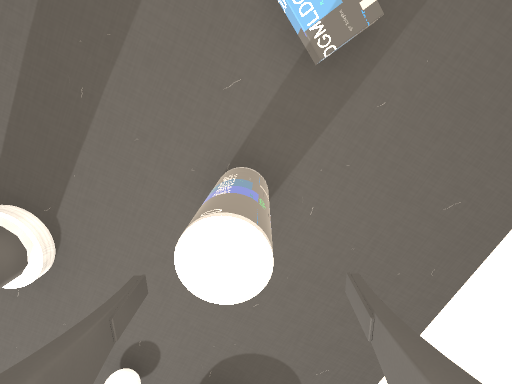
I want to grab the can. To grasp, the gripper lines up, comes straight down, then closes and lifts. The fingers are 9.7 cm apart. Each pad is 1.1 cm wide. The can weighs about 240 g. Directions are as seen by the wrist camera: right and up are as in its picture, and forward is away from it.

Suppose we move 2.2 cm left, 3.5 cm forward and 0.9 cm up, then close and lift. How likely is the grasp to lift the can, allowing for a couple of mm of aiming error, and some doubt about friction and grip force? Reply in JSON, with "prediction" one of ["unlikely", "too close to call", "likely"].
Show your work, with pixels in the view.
Open fingertips: (135, 250) and (291, 248)
Their height above the table: 11.1 cm
Way in: clear.
The fingers overlap it by 2.3 cm from their tips.
Width at the pads: 5.5 cm
Once gripped, the pads press on it head-on.
Weight: about 240 g
Center of mass: (235, 216), 0.5 cm horizontally from the middle of where it's gripped
The pads can hold that.
Answer: {"prediction": "likely"}

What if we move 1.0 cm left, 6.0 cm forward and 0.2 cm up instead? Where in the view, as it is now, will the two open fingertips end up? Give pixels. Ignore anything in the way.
(166, 252) and (302, 250)

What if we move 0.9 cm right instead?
(165, 283) and (364, 282)

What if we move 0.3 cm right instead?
(152, 283) and (351, 282)

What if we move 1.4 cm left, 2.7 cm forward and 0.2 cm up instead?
(143, 264) and (306, 262)
